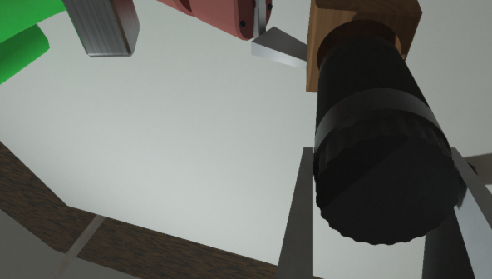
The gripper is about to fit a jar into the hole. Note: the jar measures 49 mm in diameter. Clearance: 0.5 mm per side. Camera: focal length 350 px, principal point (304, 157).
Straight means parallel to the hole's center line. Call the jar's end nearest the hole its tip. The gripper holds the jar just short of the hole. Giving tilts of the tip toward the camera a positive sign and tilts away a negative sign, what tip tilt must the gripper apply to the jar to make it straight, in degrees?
+16.5°
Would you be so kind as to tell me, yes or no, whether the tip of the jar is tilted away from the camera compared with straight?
Yes
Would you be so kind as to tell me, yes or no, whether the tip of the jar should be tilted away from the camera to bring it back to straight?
No
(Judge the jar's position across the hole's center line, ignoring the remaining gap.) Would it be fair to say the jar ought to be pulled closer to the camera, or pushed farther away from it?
pulled
